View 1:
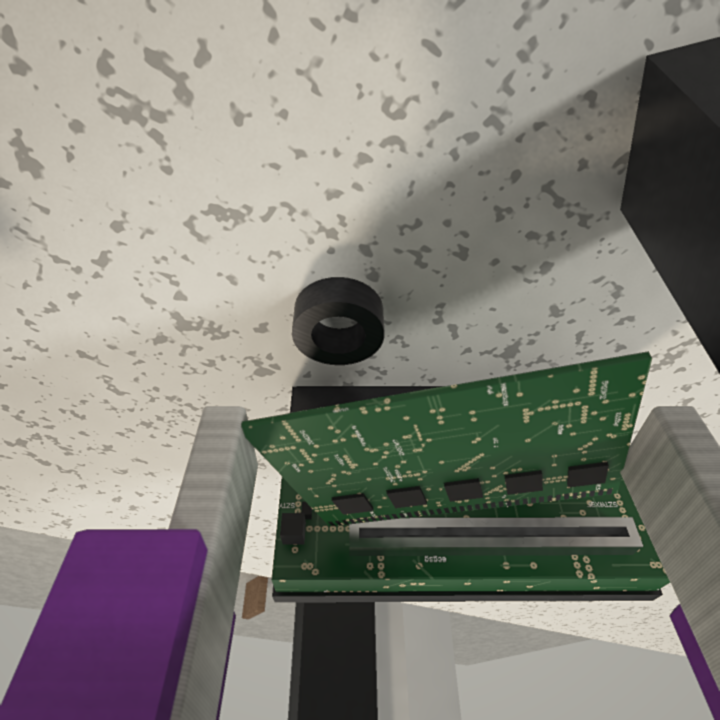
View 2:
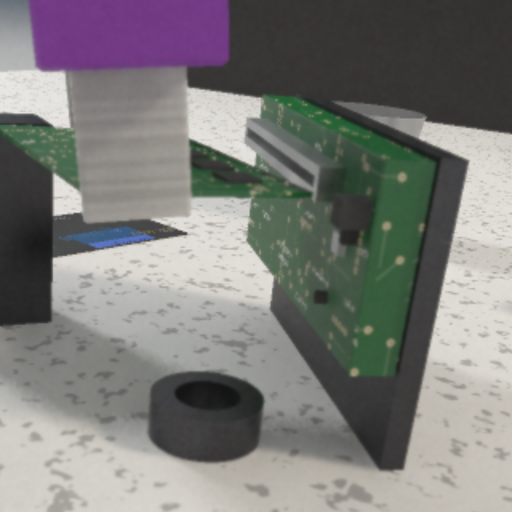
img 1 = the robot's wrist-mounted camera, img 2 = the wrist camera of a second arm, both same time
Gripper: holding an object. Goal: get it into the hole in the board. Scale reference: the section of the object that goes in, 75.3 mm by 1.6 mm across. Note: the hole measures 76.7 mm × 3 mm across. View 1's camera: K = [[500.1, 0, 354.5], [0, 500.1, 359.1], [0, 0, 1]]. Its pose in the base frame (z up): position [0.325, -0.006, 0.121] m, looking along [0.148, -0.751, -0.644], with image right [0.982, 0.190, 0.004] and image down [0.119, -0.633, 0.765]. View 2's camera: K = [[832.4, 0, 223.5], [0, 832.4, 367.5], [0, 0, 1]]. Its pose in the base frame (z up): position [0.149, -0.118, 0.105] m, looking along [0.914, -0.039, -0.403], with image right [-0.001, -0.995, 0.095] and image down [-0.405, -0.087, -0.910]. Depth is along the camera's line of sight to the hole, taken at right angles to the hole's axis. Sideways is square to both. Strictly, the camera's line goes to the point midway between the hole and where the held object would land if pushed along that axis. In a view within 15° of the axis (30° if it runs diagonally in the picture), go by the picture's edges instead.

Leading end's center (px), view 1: x=463, y=508
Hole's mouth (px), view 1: x=493, y=532
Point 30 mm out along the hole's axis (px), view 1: x=520, y=484
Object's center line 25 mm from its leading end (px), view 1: x=450, y=467
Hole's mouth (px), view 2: x=275, y=153
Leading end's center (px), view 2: x=237, y=161
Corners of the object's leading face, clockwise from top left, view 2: x=181, y=134, x=310, y=190, x=309, y=197, x=180, y=139
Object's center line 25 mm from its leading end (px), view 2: x=153, y=159
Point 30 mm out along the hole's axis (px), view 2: x=171, y=146
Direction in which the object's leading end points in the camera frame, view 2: [0.88, -0.09, 0.47]
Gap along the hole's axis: 13 mm
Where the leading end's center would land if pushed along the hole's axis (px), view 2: x=284, y=164
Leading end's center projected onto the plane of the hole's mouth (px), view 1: x=456, y=528
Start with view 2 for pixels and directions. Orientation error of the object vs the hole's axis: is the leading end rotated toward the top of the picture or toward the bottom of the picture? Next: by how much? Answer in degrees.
1 deg up
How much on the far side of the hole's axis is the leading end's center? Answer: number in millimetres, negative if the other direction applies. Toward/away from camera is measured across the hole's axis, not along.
-10
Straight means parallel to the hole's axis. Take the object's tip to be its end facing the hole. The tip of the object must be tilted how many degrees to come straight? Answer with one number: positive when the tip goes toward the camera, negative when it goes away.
+17°
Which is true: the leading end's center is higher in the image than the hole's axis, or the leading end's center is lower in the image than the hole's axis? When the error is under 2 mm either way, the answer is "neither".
Lower
